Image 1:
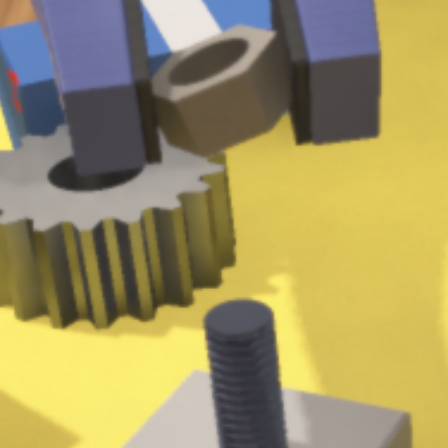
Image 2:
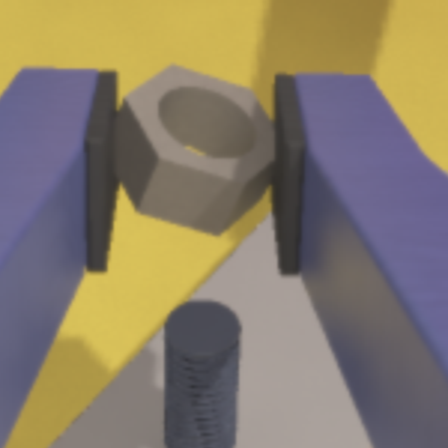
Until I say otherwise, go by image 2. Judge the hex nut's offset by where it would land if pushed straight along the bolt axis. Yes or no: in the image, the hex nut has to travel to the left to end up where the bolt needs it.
No
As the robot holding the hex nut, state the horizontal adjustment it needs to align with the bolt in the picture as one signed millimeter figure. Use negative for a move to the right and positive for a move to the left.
-2.1 mm
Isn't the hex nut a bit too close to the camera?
Yes
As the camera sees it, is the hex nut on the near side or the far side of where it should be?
the near side
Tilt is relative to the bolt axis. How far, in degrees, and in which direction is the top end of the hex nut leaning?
18° to the right
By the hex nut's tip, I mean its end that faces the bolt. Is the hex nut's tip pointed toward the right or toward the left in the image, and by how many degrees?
Toward the left, 18°
